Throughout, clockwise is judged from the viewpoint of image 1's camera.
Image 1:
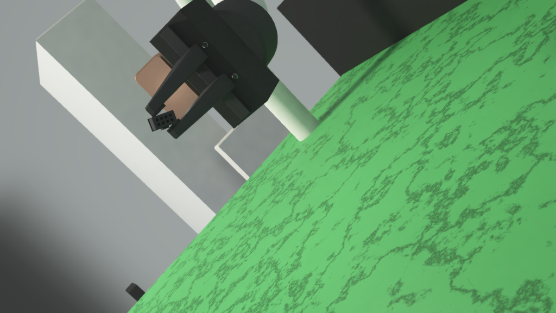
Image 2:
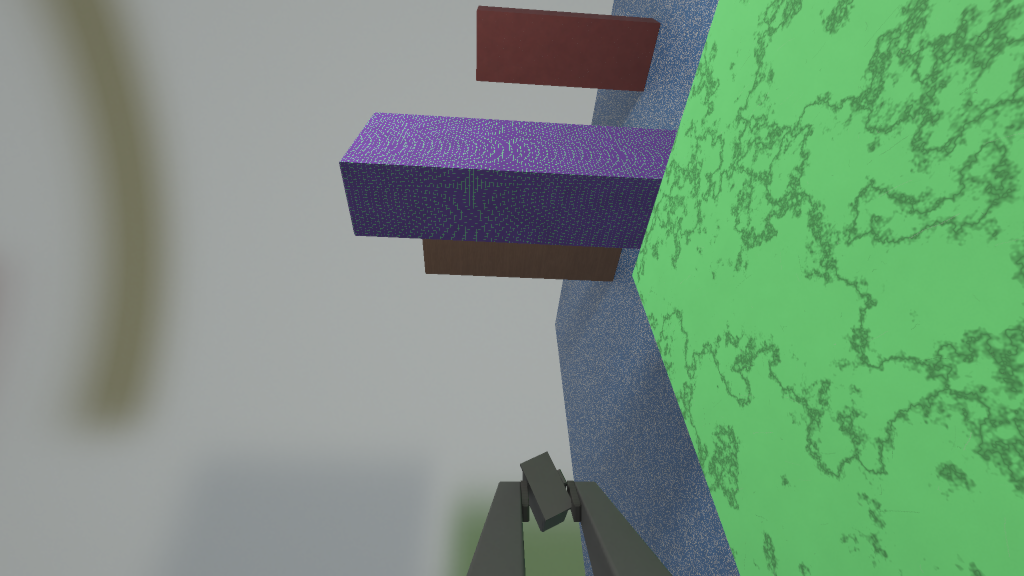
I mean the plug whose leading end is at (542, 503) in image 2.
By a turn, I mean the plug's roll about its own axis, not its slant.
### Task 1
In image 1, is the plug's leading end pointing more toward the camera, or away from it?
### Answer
toward
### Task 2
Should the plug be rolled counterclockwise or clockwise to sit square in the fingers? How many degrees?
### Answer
counterclockwise, 24°
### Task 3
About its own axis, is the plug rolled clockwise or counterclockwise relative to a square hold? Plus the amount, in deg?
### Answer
clockwise, 24°
